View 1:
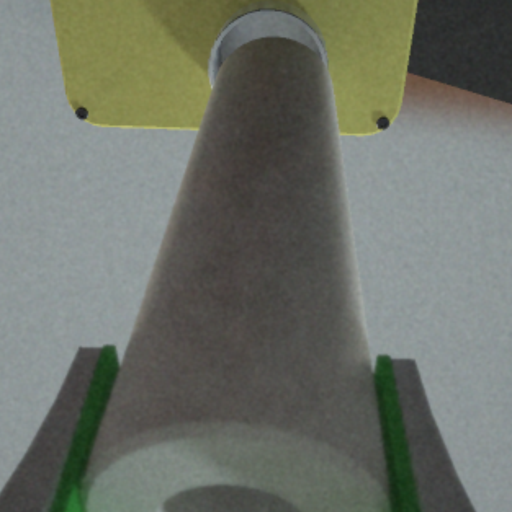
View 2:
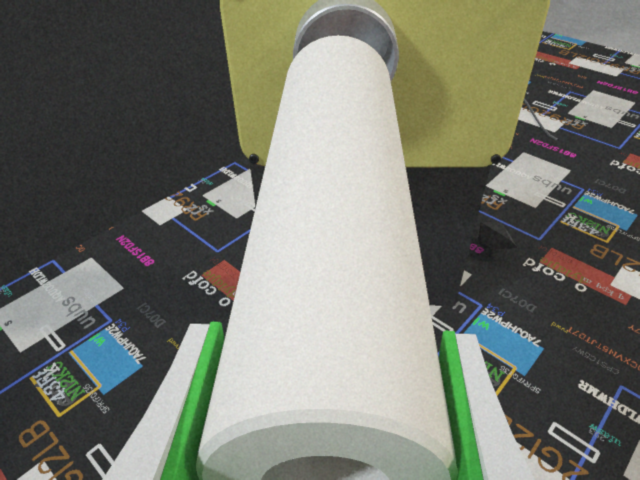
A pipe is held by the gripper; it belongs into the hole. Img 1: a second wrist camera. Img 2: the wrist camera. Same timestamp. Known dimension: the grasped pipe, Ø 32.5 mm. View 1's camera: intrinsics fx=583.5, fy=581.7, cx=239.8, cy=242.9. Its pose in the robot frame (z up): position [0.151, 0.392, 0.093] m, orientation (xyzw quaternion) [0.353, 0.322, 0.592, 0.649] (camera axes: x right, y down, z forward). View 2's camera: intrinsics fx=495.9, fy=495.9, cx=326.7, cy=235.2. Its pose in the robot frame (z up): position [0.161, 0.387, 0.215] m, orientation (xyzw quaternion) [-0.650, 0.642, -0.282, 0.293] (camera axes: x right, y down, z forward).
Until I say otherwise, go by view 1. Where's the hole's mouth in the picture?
(267, 72)
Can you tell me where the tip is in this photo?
(272, 97)
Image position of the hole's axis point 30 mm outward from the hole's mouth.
(261, 106)
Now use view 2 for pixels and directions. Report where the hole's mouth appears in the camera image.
(345, 60)
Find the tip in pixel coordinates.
(337, 89)
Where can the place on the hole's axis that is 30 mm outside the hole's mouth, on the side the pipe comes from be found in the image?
(346, 100)
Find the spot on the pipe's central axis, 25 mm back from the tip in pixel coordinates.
(336, 127)
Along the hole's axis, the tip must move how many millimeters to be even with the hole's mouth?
22.5 mm
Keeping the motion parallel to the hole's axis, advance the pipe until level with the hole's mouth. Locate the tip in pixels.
(338, 59)
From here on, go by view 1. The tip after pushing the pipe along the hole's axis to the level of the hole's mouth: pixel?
(276, 72)
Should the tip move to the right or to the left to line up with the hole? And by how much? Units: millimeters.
2.6 mm left
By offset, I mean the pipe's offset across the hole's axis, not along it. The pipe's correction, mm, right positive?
-2.6 mm
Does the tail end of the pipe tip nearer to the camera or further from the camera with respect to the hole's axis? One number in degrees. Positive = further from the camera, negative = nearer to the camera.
2
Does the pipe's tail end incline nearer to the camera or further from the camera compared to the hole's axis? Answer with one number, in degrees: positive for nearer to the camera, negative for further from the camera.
-2
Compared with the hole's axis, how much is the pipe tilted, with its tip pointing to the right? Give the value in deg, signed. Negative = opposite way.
-1
